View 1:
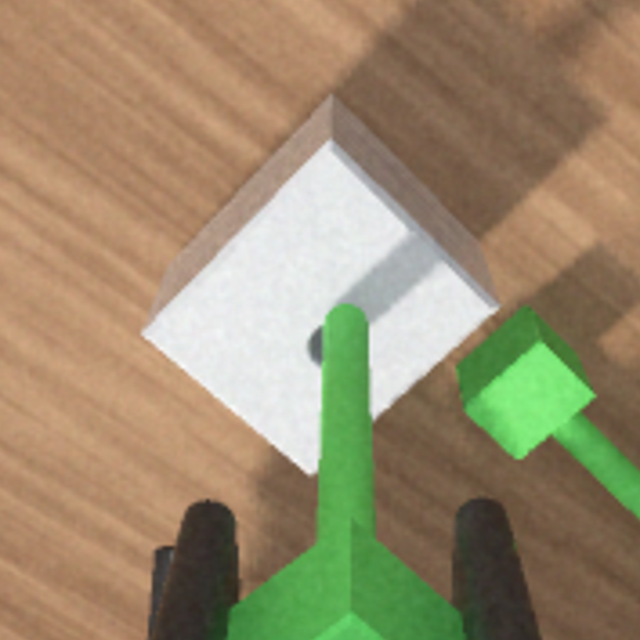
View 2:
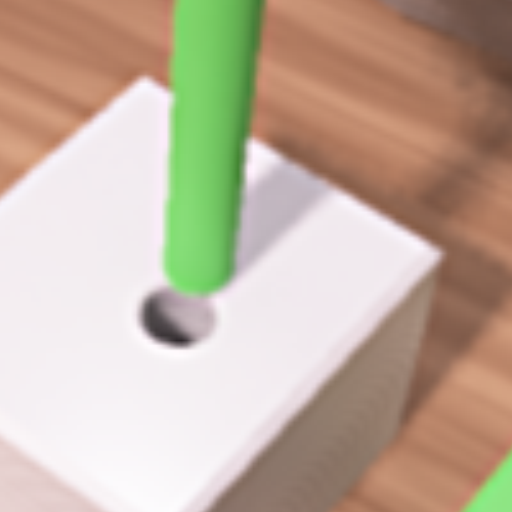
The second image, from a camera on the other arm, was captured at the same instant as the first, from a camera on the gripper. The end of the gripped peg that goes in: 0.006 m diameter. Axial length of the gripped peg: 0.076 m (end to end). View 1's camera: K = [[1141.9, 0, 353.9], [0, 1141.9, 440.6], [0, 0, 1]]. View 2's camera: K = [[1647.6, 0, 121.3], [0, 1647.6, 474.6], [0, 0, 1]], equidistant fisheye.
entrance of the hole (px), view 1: x=332, y=347
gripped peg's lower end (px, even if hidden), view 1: x=346, y=321
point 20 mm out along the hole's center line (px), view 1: x=330, y=411
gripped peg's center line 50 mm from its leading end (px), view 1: x=346, y=537
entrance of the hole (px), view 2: x=179, y=312
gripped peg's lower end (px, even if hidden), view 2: x=197, y=271
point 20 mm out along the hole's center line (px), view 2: x=189, y=141
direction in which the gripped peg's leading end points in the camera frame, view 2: [-0.01, 0.48, 0.87]
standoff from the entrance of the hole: 0.3 mm
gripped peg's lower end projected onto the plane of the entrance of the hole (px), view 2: x=197, y=273
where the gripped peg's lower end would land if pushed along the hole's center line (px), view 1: x=346, y=320
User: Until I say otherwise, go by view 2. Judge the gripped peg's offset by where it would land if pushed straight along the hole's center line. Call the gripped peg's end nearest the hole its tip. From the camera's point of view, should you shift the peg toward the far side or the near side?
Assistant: The near side
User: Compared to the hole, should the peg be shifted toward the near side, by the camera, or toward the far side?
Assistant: Toward the near side, 4.3 mm.
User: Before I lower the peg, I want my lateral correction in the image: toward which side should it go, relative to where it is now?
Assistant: The left.
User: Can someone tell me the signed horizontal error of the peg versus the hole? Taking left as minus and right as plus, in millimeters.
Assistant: +1.3 mm
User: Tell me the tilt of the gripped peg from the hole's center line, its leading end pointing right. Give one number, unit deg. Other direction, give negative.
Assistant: -0.5
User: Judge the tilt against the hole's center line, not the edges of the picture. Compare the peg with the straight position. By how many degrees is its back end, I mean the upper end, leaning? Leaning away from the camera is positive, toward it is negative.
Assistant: -3.5°
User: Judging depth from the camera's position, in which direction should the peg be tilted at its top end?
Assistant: Away from the camera's position
